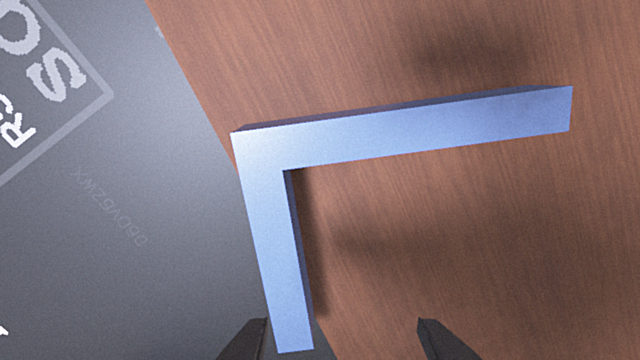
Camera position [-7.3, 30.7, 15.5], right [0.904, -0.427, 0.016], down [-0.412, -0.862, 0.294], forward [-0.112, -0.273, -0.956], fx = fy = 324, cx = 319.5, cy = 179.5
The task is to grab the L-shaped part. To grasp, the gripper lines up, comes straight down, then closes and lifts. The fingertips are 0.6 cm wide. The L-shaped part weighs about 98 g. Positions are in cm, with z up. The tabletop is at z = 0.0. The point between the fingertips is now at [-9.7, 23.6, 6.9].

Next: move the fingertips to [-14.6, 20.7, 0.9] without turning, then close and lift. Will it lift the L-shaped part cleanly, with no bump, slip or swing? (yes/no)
yes

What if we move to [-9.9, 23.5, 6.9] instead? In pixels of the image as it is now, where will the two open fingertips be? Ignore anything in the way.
[266, 328] and [414, 328]
